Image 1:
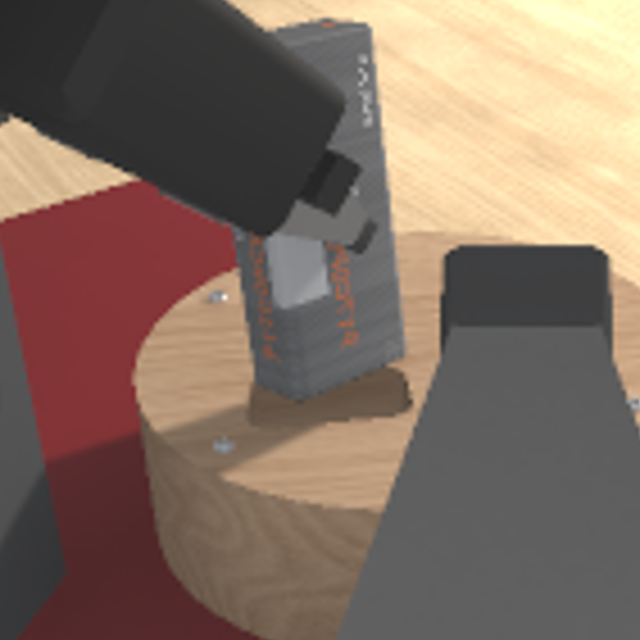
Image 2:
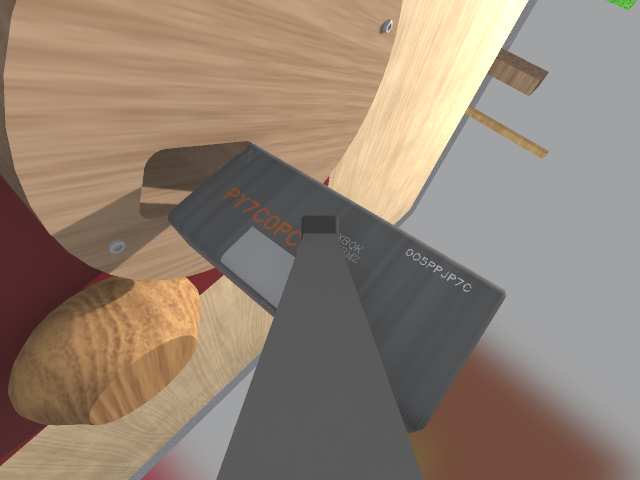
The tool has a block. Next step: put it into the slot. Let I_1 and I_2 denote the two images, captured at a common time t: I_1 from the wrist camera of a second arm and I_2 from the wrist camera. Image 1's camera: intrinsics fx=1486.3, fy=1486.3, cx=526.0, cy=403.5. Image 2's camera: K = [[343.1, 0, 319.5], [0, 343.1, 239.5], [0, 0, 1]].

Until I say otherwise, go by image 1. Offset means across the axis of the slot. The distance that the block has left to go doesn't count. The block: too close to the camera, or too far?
Too close
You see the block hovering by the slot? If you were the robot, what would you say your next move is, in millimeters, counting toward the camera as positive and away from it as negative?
-1 mm
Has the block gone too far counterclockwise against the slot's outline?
Yes
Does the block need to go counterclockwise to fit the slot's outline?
No
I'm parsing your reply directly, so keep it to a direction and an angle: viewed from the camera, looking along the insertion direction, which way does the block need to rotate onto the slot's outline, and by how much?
clockwise 35.2°
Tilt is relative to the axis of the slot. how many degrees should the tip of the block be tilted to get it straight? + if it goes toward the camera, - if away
-8.4°
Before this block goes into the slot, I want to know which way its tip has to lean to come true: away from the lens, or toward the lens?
Away from the lens
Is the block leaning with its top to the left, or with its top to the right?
Top to the left
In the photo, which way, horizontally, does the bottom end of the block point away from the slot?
Right
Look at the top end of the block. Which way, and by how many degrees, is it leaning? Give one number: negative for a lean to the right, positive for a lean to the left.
+2.9°
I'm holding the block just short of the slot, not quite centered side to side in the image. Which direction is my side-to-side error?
Rightward.
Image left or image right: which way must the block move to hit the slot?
Image left
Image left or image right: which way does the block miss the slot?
Image right
